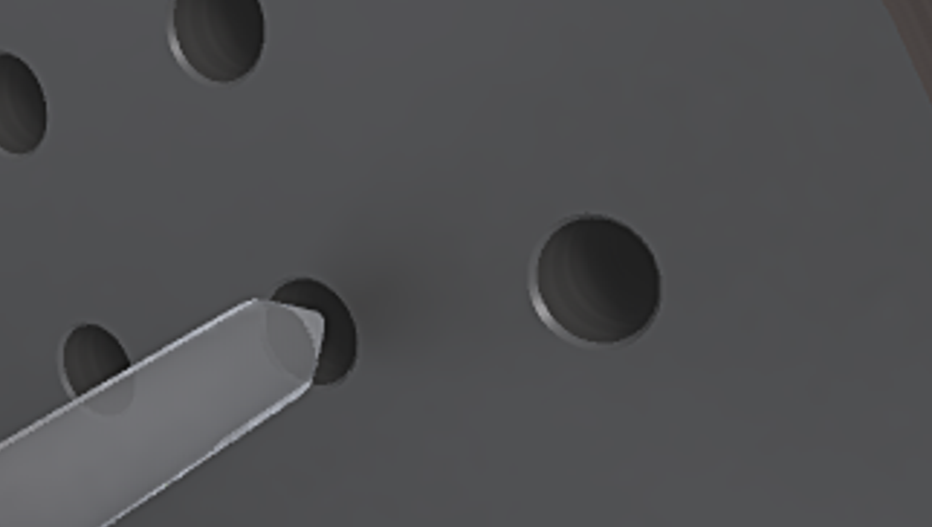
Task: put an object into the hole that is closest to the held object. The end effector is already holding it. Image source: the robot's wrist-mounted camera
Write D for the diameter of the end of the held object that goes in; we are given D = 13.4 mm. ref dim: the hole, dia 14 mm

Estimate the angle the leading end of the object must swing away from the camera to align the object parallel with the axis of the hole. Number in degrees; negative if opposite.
-10
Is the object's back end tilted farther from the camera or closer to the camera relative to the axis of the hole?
closer
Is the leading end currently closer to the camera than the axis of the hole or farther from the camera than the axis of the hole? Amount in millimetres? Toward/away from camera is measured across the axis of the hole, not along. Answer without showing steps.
2 mm closer
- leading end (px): x=312, y=323
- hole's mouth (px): x=306, y=334
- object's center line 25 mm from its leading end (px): x=210, y=387
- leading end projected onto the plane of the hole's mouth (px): x=314, y=322
